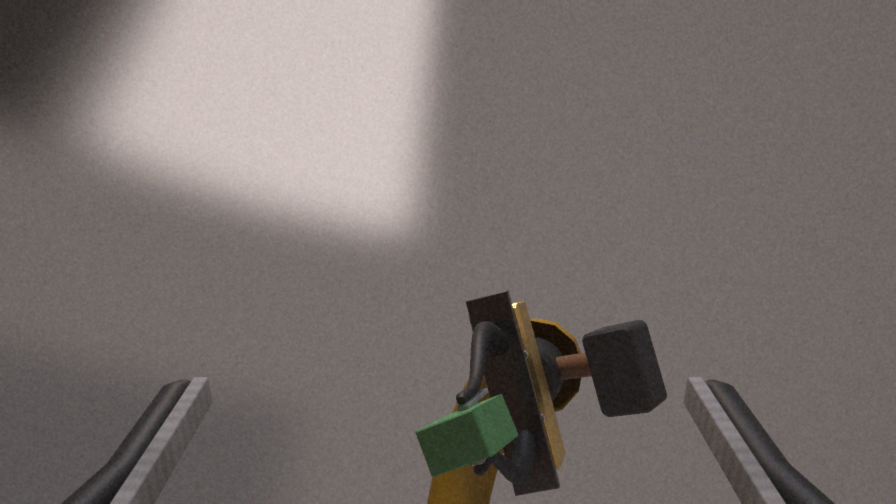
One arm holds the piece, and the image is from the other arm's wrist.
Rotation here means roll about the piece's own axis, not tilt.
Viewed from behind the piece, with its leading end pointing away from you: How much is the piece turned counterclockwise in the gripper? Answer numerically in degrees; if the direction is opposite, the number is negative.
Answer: -9

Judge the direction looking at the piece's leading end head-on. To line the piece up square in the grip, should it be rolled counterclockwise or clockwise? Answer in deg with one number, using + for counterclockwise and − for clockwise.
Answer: -9
